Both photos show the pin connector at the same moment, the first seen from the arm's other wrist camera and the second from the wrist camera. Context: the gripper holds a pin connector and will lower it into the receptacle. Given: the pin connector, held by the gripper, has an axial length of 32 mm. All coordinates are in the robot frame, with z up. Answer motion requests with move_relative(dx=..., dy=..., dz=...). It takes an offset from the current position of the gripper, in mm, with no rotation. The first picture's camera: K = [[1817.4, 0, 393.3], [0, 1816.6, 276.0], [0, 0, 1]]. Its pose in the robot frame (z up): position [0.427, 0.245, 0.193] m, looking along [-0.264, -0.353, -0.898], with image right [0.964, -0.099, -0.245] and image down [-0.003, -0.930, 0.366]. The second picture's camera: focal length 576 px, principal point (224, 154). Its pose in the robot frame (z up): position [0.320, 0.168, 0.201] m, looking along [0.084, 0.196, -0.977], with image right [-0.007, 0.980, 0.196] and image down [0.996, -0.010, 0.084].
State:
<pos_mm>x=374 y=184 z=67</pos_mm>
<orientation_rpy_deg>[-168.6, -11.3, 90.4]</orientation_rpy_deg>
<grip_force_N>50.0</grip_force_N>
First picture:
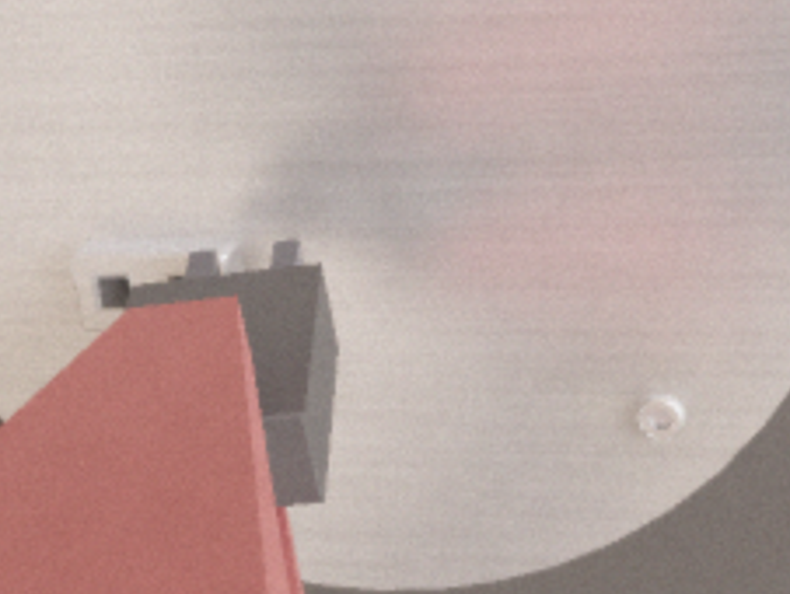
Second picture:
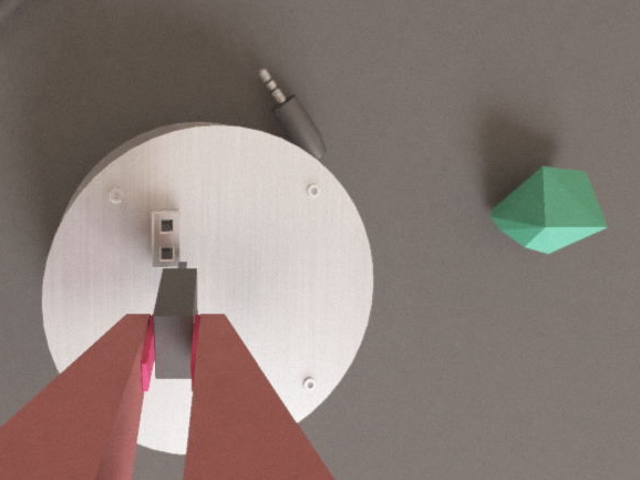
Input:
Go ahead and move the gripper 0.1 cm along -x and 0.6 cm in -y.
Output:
move_relative(dx=-1, dy=-6, dz=0)
